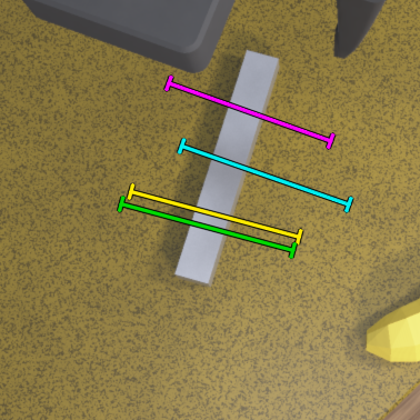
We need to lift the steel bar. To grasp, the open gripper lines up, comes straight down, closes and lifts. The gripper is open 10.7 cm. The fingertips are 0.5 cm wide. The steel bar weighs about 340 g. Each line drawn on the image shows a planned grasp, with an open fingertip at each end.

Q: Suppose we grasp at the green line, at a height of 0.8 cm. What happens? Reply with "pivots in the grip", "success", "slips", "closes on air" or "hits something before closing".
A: success
